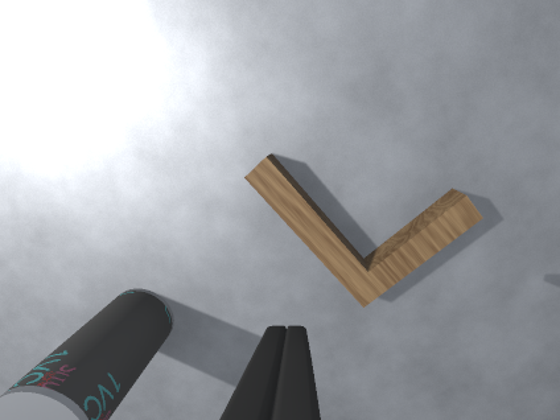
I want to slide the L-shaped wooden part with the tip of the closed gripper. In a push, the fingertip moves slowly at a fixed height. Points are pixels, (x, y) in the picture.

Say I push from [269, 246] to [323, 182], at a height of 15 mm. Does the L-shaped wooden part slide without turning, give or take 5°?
No.
